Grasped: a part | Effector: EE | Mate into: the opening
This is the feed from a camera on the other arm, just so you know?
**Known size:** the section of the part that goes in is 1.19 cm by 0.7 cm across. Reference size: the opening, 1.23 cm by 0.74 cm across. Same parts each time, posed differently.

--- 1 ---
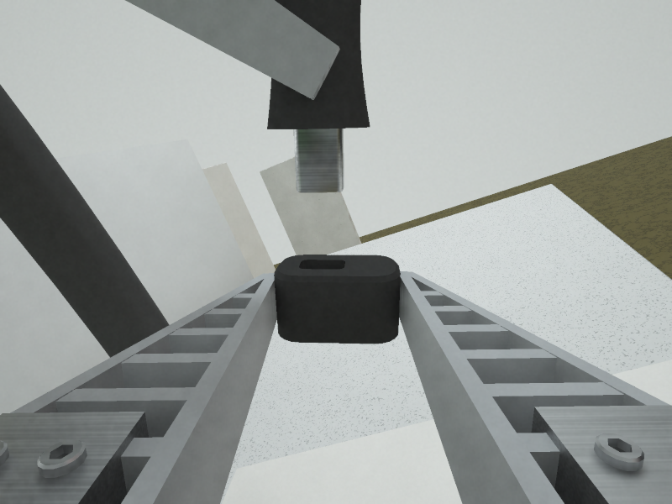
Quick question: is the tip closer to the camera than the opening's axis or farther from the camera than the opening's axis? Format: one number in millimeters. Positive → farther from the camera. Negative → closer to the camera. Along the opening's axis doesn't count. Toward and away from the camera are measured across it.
0.0
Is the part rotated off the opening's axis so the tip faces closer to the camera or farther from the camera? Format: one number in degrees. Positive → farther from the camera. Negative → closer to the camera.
0
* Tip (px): [320, 190]
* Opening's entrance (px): [322, 264]
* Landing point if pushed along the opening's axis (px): [322, 264]

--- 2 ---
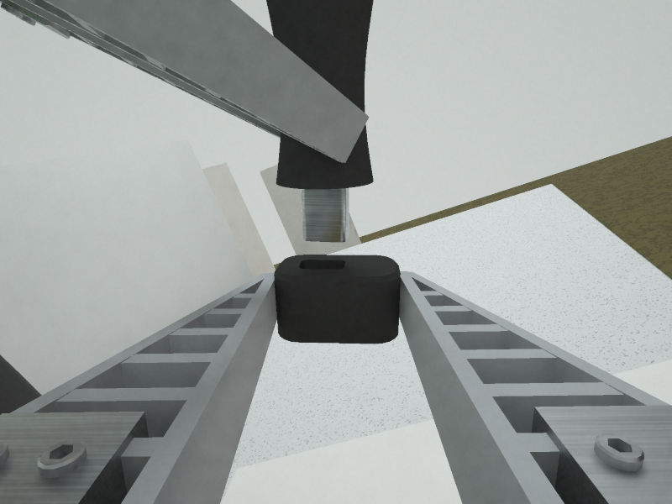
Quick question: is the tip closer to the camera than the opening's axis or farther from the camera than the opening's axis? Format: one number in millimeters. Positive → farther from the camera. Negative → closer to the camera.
1.5
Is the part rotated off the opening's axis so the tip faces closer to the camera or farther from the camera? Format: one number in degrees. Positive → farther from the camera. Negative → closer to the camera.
0
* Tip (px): [326, 238]
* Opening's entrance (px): [322, 264]
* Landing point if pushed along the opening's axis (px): [327, 262]

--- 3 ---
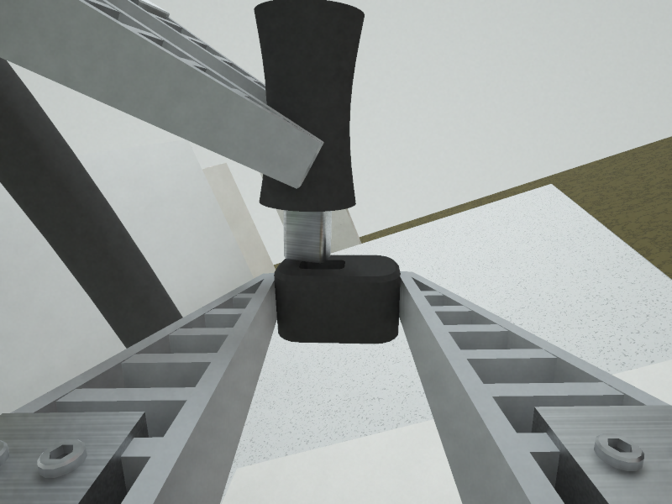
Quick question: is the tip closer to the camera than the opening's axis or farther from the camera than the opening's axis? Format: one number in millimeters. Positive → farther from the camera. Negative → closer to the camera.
0.8
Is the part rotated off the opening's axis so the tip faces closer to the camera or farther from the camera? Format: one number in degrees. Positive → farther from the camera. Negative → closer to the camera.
0
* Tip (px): [307, 257]
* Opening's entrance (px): [322, 264]
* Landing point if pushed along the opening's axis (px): [307, 263]

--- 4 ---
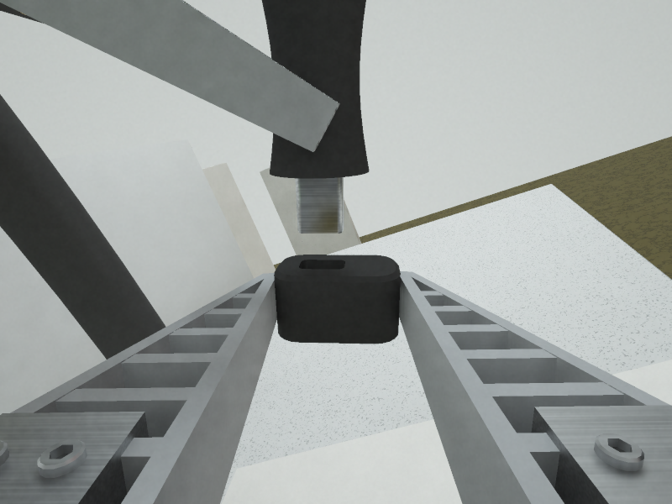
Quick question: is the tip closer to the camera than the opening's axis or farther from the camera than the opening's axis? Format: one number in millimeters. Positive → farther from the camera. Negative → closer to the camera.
0.0
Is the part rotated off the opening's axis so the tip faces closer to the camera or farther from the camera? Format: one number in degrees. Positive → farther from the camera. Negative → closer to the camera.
0
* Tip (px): [321, 230]
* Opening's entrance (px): [322, 264]
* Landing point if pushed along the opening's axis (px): [322, 264]

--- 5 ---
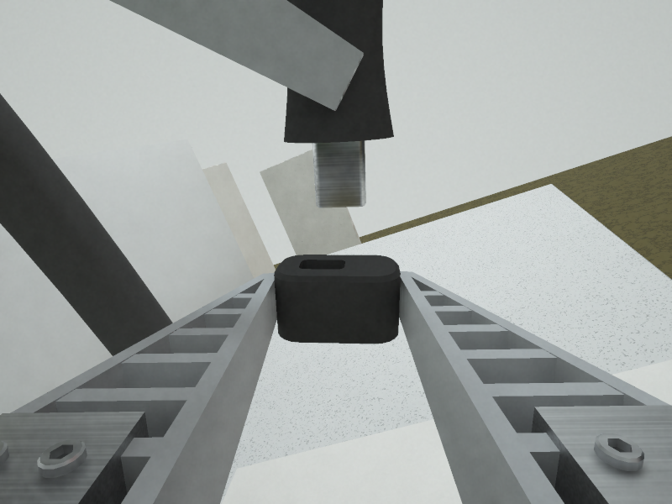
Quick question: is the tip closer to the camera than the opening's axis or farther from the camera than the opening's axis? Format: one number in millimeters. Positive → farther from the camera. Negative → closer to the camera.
-7.4
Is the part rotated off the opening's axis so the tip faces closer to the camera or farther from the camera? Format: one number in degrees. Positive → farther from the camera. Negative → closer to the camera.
1
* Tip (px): [341, 204]
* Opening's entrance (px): [322, 264]
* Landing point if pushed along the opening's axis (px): [342, 273]

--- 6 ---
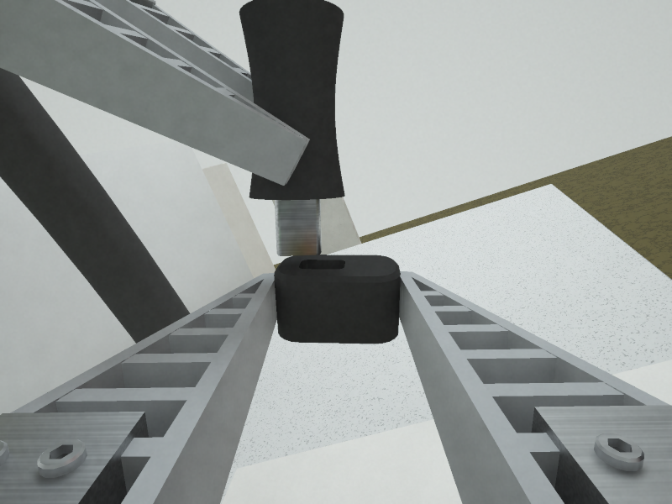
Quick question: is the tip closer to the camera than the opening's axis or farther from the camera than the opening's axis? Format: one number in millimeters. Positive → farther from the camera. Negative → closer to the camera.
1.1
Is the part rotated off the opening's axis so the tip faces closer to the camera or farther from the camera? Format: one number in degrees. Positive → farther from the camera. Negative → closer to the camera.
-6
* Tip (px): [299, 253]
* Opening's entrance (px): [322, 264]
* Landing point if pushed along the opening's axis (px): [299, 263]

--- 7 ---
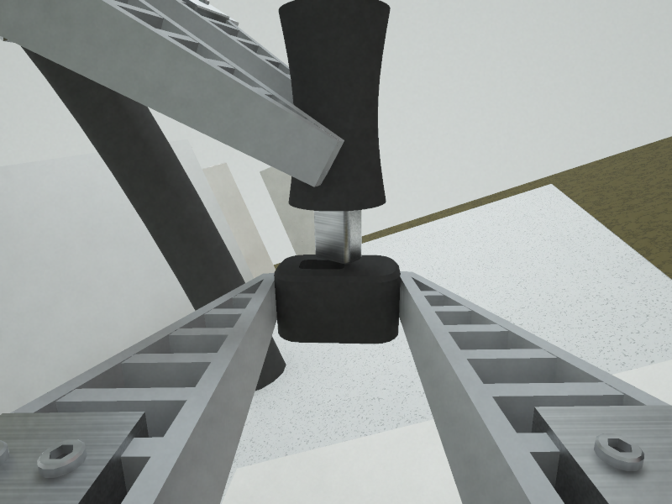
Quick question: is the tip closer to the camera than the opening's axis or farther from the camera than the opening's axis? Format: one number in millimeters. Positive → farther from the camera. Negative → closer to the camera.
-0.3
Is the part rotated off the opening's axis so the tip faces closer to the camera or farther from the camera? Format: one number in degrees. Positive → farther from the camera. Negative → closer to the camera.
0
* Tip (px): [338, 257]
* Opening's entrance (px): [322, 264]
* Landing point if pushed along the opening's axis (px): [338, 264]

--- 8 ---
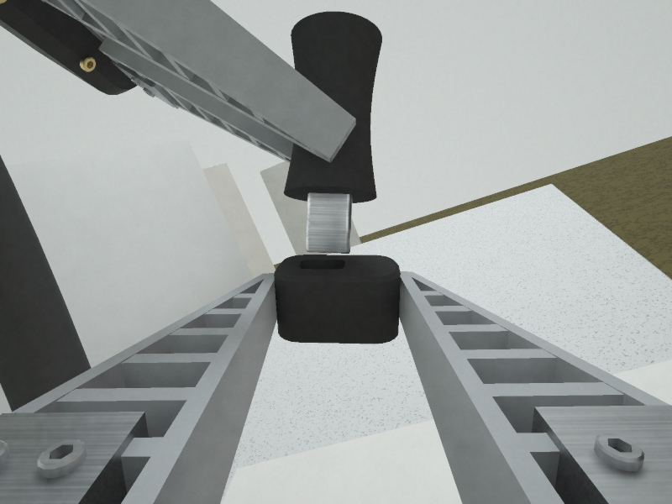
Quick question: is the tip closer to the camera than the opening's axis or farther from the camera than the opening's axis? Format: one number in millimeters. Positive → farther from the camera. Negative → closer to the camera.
-0.4
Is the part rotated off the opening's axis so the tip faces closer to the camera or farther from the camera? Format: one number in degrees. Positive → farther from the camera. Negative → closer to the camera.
-21
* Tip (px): [328, 252]
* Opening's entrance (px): [322, 264]
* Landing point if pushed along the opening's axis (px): [328, 264]
